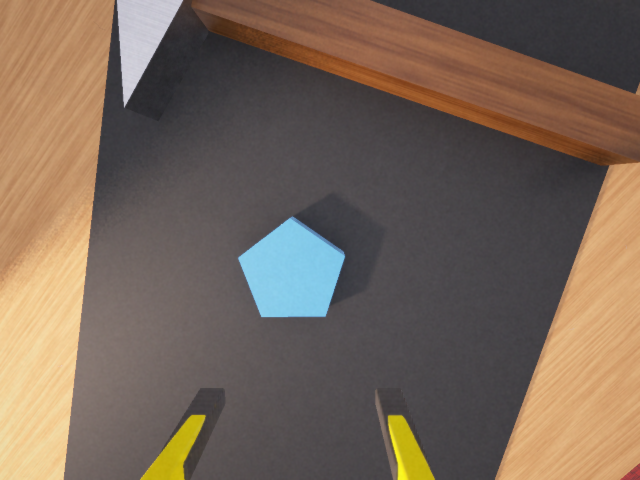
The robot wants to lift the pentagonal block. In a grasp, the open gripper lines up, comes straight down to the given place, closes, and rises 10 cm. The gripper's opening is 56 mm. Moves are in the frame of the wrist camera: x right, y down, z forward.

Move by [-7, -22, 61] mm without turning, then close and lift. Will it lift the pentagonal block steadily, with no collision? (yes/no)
yes

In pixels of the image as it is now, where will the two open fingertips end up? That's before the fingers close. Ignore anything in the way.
[244, 303] and [343, 303]

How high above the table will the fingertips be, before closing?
8 mm

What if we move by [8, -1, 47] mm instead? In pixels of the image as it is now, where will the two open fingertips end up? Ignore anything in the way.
[267, 349] and [375, 348]

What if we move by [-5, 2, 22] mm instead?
[229, 377] and [355, 376]

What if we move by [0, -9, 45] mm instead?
[251, 334] and [359, 334]

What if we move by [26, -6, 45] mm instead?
[301, 341] and [409, 341]

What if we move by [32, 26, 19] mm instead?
[313, 434] and [442, 435]

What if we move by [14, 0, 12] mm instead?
[268, 381] and [404, 381]
